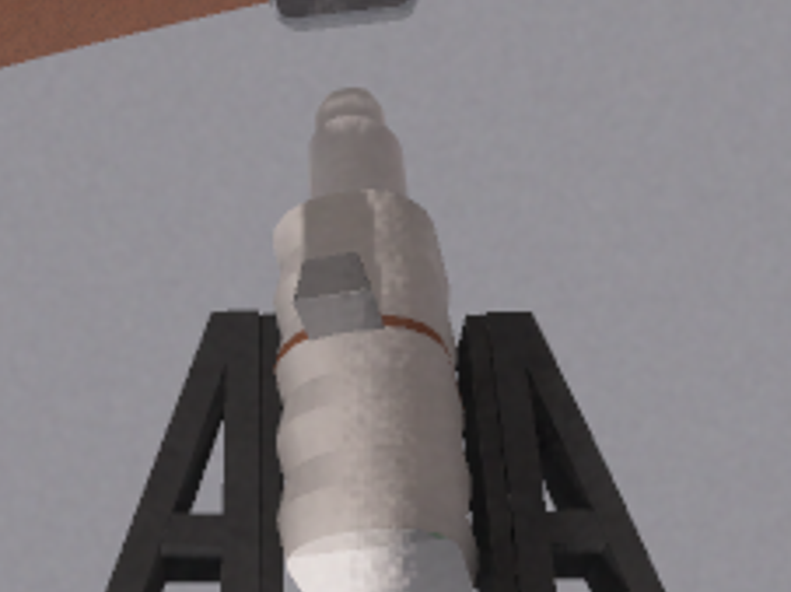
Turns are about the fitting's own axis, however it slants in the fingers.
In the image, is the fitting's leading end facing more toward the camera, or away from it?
away

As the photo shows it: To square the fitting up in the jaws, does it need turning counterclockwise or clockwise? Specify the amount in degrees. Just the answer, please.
clockwise, 15.9°

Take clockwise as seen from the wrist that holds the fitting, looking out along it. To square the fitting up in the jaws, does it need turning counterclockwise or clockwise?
clockwise
